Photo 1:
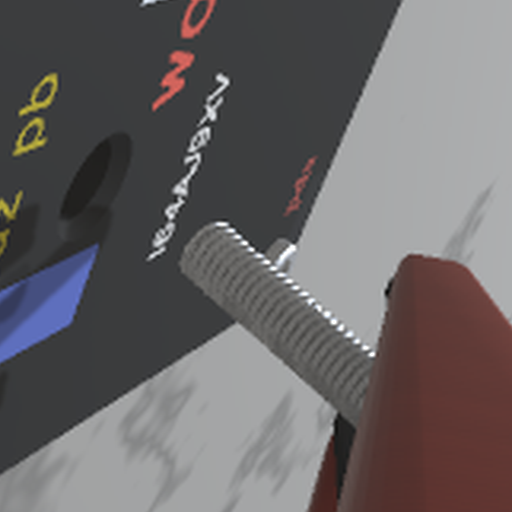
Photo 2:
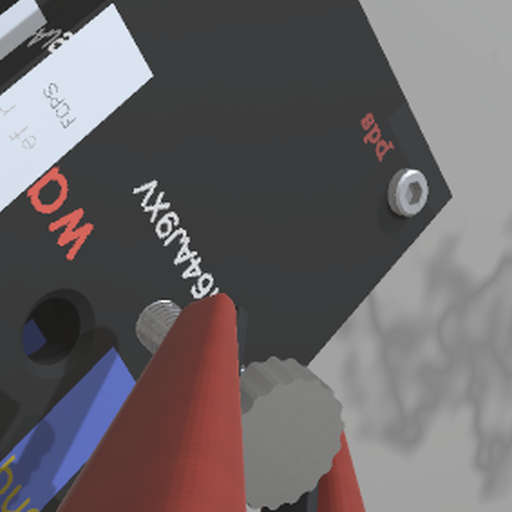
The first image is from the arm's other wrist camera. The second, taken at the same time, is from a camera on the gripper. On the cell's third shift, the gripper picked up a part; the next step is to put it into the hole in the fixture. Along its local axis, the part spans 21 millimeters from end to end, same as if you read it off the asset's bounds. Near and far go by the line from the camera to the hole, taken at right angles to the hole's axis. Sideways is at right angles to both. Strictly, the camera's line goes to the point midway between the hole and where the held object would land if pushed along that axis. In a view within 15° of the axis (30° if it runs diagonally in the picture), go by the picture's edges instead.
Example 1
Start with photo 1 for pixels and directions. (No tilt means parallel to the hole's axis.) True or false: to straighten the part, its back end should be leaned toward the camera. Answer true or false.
false
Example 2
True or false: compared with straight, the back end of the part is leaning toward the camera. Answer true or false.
true
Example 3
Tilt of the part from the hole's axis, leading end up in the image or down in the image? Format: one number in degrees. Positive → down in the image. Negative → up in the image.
-9
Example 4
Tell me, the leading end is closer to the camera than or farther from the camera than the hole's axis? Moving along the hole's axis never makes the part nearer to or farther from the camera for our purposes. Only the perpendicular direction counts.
farther
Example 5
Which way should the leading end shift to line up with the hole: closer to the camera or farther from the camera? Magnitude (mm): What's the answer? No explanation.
closer, 5.7 mm
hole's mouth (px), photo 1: (95, 187)
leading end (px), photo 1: (203, 247)
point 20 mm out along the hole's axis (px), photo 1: (389, 363)
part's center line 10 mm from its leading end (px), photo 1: (317, 348)
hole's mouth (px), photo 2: (57, 333)
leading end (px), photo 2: (157, 322)
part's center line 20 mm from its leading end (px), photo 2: (278, 436)
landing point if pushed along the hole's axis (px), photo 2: (116, 309)
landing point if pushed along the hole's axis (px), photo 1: (127, 201)
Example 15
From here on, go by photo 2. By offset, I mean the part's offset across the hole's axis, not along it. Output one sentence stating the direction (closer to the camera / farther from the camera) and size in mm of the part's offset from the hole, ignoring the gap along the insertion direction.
The part is 4.7 mm farther from the camera.
